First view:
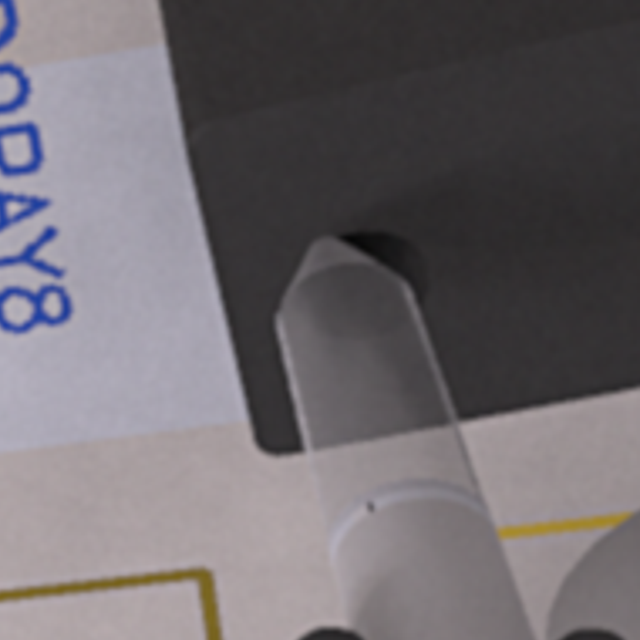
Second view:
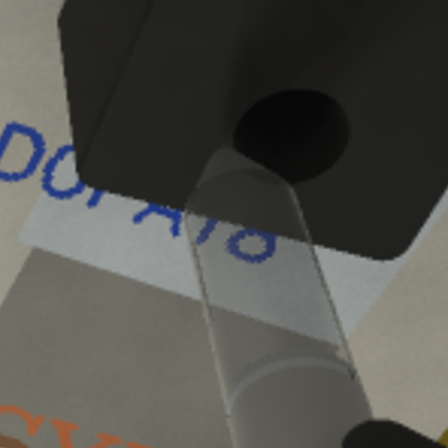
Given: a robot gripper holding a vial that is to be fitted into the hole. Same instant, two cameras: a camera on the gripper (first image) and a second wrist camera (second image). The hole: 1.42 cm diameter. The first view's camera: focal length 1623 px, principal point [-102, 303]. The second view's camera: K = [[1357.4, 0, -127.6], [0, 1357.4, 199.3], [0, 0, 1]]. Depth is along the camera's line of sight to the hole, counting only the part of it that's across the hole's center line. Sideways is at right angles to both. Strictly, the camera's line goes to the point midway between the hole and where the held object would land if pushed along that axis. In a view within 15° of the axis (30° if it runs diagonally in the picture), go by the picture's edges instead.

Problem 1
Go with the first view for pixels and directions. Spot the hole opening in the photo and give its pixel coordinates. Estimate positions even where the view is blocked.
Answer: [361, 286]

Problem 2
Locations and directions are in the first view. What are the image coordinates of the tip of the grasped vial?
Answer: [326, 250]

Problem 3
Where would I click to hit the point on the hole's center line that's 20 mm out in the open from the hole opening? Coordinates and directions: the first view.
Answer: [399, 405]

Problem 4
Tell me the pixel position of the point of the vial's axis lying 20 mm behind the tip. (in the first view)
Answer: [361, 371]

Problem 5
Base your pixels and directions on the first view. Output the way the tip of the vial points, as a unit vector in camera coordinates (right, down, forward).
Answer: [0.05, -0.58, 0.81]

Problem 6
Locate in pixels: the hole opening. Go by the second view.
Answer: [290, 138]

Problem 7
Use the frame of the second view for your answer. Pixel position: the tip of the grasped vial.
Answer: [224, 158]

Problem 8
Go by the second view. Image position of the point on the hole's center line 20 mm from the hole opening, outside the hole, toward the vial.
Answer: [326, 235]

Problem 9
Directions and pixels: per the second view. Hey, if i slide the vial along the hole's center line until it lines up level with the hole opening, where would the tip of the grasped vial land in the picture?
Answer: [219, 142]

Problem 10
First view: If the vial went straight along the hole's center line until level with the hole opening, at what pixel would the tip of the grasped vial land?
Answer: [320, 231]

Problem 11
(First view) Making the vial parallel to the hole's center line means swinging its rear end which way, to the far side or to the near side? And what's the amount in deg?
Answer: 0.0 degrees

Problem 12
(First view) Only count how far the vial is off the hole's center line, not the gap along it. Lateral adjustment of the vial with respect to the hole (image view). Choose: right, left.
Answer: Right

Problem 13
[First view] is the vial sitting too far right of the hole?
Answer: no

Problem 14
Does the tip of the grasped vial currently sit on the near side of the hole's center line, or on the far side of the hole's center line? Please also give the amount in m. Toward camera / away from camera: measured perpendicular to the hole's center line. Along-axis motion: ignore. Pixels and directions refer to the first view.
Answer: 0.0083 m to the near side

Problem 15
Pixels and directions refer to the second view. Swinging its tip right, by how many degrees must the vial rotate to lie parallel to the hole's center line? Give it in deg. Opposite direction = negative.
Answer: 0.0
